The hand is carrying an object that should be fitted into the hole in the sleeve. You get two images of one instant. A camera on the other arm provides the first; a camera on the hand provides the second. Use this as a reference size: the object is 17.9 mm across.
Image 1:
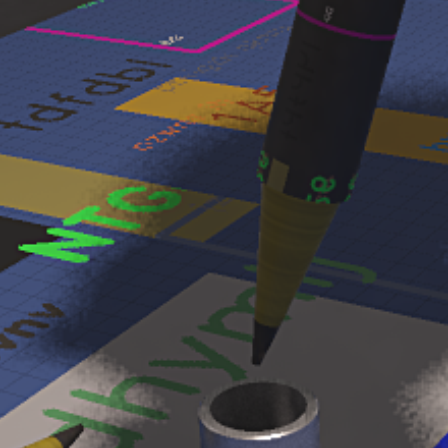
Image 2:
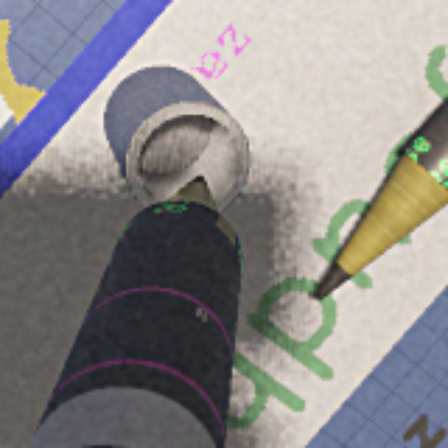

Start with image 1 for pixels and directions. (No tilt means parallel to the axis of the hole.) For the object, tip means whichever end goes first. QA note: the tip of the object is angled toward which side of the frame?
Left
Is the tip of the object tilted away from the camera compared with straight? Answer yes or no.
no
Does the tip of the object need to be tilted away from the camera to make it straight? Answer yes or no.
yes
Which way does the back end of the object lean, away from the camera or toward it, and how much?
Away from the camera, 1.6 degrees.
